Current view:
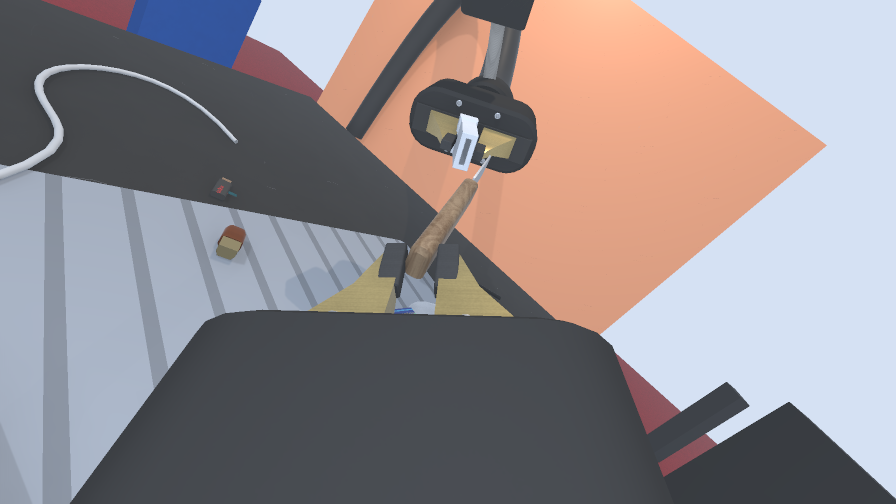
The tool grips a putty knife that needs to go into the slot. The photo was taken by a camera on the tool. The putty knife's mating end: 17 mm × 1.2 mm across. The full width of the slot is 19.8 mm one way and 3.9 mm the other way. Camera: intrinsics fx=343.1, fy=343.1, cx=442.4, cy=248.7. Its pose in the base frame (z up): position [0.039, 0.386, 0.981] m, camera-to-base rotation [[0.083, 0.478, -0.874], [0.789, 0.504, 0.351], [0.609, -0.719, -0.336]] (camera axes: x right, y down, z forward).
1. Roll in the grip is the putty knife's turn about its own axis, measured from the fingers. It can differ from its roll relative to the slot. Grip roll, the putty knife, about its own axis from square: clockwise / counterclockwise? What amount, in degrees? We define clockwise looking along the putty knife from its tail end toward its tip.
clockwise, 22°

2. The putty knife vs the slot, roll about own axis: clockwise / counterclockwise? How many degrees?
clockwise, 6°

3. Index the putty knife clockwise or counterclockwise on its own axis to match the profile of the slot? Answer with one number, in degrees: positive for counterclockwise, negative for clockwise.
6

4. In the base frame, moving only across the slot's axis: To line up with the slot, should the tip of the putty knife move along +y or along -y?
-y

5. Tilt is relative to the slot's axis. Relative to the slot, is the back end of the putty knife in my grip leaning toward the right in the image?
No

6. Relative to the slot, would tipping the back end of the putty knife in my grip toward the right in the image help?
Yes

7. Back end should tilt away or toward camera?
away

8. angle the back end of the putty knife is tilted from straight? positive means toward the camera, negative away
+7°

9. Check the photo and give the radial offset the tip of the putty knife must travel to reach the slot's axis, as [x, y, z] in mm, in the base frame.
[-1.3, -14.6, -6.8]

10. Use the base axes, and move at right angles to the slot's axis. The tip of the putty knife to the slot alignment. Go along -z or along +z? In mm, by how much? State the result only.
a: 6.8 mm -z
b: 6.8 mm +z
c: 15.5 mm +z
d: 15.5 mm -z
a

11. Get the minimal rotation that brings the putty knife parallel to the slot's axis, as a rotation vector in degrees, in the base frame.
[2, -7, 15]

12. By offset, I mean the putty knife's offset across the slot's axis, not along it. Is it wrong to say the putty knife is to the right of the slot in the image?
No

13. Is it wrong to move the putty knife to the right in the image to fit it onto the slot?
Yes

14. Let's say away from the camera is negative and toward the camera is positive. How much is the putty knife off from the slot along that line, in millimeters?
-6.4 mm
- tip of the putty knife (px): (487, 163)
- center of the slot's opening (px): (465, 152)
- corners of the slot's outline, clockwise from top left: (466, 138), (471, 140), (463, 165), (458, 164)
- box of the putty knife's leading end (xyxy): [484, 156, 490, 169]
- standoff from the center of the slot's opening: 11.1 mm
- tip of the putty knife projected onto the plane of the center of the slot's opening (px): (486, 157)
